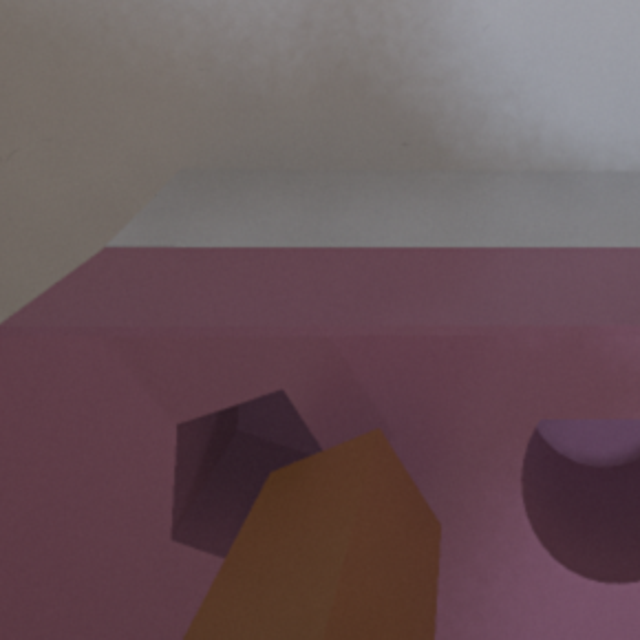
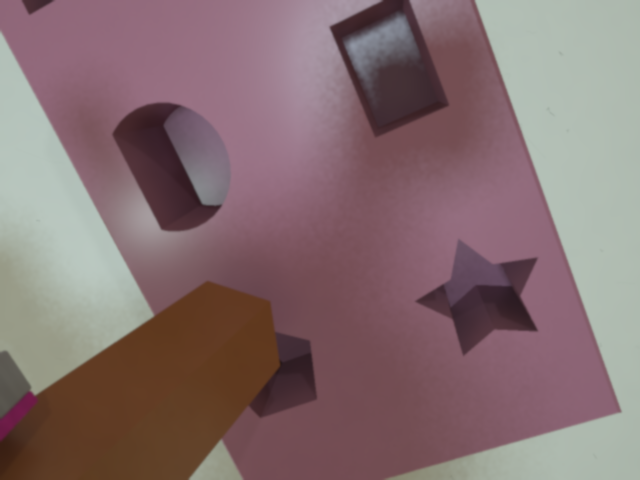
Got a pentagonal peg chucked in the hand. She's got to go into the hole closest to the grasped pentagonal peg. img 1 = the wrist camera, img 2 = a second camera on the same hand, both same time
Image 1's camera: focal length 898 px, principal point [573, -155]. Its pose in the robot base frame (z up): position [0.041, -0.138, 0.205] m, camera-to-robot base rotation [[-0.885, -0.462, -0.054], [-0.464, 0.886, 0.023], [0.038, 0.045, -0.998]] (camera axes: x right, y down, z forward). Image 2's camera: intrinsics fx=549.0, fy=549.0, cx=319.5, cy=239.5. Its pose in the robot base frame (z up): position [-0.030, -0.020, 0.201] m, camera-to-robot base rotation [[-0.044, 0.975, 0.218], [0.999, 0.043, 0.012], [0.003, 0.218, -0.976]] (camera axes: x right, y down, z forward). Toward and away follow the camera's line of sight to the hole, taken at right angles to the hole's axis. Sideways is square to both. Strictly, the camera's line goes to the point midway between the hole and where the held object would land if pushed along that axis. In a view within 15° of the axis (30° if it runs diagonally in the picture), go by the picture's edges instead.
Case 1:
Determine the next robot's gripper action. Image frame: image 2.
Tilt the pentagonal peg's rear end 10° to the right and 6° nearer to the camera, pivoting on its tip. Shift the pentagonal peg 12 mm to the right and 11 mm further from the camera. Then slide it straight in.

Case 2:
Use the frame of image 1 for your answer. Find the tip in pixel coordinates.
[345, 532]

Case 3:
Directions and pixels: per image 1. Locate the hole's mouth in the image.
[249, 481]

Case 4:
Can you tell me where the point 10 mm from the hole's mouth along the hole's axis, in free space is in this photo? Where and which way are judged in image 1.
[226, 525]

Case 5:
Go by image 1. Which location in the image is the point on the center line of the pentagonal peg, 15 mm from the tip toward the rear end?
[329, 588]

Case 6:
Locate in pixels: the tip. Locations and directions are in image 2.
[232, 332]

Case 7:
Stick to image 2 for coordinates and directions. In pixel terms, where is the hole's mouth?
[269, 371]

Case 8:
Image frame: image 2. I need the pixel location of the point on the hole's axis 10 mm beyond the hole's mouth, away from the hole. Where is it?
[260, 393]

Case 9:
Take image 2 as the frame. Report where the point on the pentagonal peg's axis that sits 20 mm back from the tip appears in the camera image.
[184, 376]

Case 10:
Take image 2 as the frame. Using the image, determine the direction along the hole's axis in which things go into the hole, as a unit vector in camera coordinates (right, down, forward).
[0.13, -0.27, 0.95]

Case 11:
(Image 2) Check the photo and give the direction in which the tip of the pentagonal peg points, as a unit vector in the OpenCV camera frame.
[0.32, -0.27, 0.91]

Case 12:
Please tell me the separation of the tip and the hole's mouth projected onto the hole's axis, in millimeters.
10

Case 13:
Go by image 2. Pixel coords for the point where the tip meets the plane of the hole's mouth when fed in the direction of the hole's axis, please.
[244, 314]

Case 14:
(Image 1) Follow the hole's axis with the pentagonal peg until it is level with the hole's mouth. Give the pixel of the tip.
[360, 486]

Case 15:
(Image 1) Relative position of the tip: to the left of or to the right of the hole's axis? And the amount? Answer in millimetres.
15 mm right

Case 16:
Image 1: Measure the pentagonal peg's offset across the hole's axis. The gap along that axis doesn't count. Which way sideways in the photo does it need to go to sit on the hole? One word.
left

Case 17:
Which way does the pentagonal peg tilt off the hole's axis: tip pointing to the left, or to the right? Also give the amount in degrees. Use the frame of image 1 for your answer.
0°
